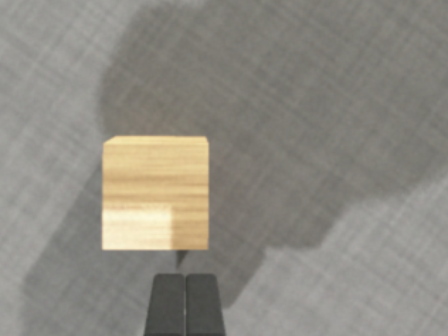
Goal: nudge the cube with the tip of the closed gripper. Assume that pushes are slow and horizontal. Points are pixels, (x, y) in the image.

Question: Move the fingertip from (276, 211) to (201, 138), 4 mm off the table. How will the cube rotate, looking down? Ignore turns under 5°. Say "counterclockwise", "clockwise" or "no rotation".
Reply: counterclockwise
